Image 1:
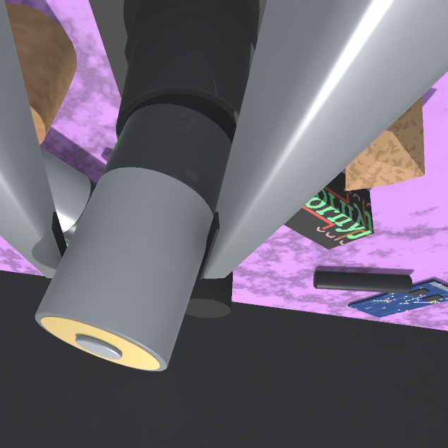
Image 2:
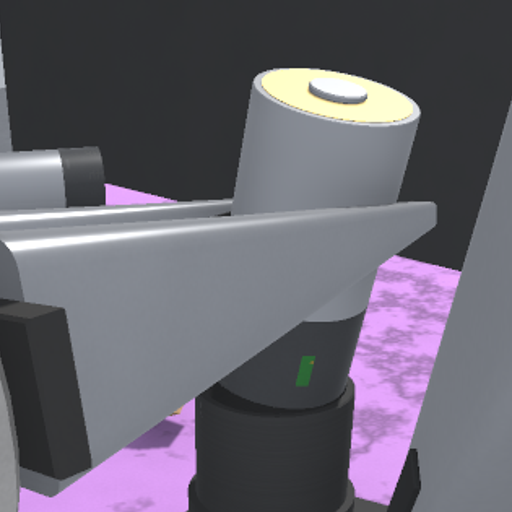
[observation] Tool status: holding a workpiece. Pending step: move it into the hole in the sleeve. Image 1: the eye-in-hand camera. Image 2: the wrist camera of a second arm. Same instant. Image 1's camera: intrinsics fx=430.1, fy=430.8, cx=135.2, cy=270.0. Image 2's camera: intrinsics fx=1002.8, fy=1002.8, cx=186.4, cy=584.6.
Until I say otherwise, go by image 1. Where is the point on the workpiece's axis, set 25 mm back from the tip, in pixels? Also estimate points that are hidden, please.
[149, 219]
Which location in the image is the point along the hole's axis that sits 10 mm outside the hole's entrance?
[176, 167]
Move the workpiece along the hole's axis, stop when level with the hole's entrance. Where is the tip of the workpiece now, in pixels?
[179, 139]
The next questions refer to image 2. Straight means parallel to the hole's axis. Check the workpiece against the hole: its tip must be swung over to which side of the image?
Right
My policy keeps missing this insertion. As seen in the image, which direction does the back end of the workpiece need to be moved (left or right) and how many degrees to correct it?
Left, 9 degrees
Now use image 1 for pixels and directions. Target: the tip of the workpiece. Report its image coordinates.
[177, 148]
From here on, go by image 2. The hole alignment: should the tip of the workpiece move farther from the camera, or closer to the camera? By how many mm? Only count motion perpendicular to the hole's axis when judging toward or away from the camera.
0 mm
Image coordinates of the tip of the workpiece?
[276, 370]
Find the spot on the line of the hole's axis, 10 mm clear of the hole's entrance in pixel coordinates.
[276, 343]
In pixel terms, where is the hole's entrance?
[274, 384]
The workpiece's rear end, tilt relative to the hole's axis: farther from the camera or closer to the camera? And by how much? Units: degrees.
7 deg closer
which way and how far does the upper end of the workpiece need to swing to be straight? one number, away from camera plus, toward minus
+7°
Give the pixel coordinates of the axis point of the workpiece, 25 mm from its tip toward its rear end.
[298, 270]
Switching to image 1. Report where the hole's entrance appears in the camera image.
[179, 139]
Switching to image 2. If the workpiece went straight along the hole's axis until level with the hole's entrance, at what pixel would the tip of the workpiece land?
[275, 384]
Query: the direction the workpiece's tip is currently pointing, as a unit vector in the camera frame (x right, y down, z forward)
[-0.13, 0.73, 0.67]
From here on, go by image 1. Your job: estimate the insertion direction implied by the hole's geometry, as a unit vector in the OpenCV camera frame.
[0.14, -0.90, 0.41]
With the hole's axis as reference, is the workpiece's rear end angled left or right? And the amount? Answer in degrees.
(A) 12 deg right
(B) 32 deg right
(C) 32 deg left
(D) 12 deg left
D
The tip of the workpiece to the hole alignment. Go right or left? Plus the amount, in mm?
0 mm
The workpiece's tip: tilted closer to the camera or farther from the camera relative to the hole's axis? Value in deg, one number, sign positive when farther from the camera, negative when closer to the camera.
-1
